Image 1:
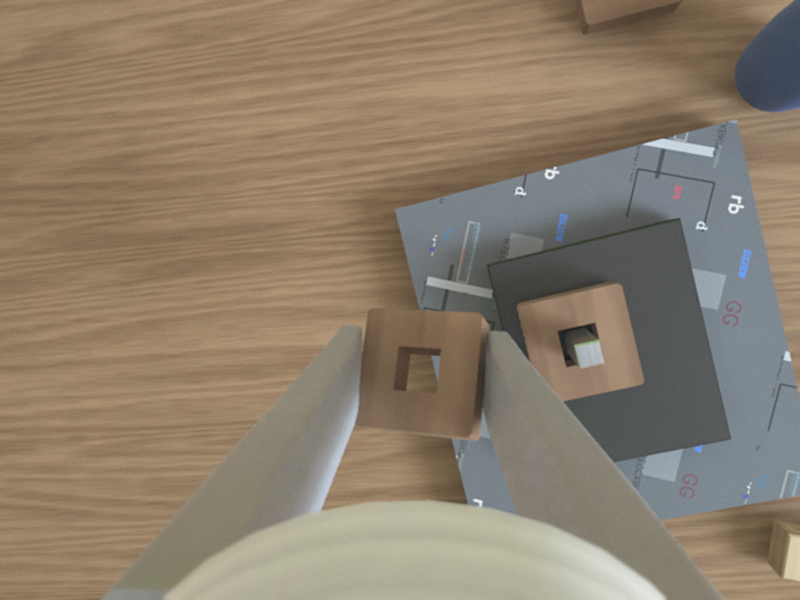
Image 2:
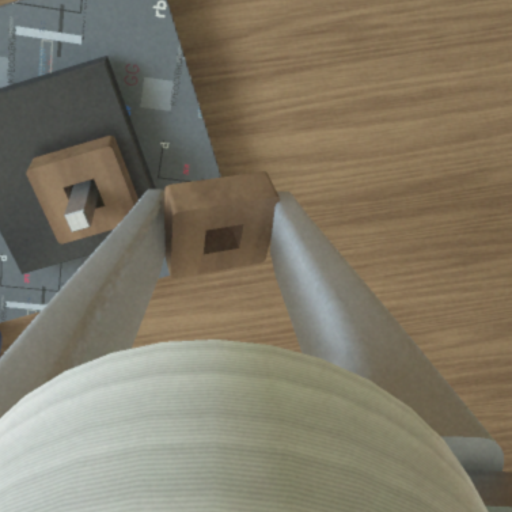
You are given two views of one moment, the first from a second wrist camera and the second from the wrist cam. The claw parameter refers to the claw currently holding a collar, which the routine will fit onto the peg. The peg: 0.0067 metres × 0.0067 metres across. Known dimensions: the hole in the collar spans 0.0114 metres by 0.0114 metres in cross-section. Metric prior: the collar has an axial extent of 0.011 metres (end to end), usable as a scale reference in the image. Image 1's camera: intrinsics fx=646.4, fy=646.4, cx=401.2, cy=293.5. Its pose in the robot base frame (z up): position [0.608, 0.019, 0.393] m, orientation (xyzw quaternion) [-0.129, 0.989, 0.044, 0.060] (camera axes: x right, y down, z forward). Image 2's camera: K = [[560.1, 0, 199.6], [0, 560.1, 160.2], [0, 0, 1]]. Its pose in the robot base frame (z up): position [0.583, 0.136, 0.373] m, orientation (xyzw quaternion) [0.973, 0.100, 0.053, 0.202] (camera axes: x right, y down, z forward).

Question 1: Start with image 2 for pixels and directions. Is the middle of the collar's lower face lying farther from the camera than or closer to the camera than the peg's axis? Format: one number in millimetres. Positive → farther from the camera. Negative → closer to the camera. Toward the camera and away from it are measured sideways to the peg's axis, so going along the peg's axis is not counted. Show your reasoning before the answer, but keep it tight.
Image 2: leading end at (213, 212), peg at (77, 221)
Image 1: leading end at (428, 376), peg at (589, 354)
Let g be the gap along the axis, d the offset away from image 2's camera, and s the offset to the right in image 2
s ≈ 42.4 mm
In image 2 it looks -12.5 mm out along the axis: 0.52 g + 0.84 d - 0.19 s = -12.5
In image 1 it looks -23.6 mm out along the axis: 0.22 g - 0.61 d - 0.76 s = -23.6
Solving: g = 9.0 mm, d = -10.9 mm
=> -10.9

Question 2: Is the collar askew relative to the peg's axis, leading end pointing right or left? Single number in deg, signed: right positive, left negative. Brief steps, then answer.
Leading end at (213, 212)
10 mm back along its center line: (222, 237)
If it were straight, that would be at (216, 229)
The difference has a component of 7.7 px right
At about 3.38 px/mm, that's 7.7 / 3.38 = 2.3 mm
Its back end leans asin(2.3 / 10) = 13° that way, so its leading end points left
=> -13

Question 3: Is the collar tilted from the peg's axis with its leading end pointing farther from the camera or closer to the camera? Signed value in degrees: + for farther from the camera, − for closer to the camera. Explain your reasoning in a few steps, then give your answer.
Leading end at (213, 212)
10 mm back along its center line: (222, 237)
If it were straight, that would be at (216, 229)
The difference has a component of 9.5 px farther from the camera
At about 2.96 px/mm, that's 9.5 / 2.96 = 3.2 mm
Its back end leans asin(3.2 / 10) = 19° that way, so its leading end points closer to the camera
=> -19

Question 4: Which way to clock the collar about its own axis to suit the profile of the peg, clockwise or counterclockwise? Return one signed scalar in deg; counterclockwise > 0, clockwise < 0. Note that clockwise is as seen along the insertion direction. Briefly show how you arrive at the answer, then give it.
Across its leading end, its midline runs from (163, 220) to (260, 205)
Matched to the peg, that would run from (165, 229) to (260, 195)
So it's rolled about 17° clockwise
=> 17
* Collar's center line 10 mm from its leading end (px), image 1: (417, 369)
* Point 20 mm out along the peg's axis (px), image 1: (602, 368)
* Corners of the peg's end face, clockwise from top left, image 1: (576, 346), (597, 342), (602, 362), (581, 367)
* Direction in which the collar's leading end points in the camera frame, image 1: [0.30, 0.28, 0.91]
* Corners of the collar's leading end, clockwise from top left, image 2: (164, 184), (268, 169), (254, 236), (162, 251)
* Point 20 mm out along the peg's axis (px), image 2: (67, 256)
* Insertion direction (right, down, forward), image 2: [-0.06, -0.40, 0.91]
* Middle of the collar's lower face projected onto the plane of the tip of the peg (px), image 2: (211, 198)
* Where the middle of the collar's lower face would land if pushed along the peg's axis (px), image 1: (431, 370)
